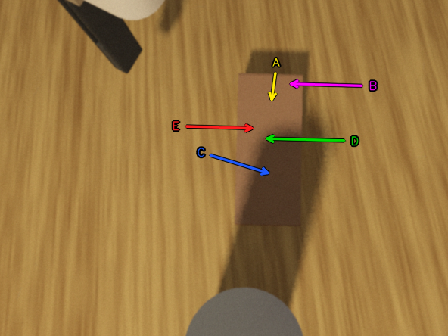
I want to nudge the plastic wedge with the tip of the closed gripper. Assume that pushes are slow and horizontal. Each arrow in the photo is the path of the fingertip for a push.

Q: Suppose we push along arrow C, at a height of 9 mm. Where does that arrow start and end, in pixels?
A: From (210, 155) to (268, 172)

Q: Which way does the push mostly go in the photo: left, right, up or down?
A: right

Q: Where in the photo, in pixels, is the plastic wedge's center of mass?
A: (268, 134)

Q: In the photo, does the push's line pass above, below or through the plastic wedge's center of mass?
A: Below it

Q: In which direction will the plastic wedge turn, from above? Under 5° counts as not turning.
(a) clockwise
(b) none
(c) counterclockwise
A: c
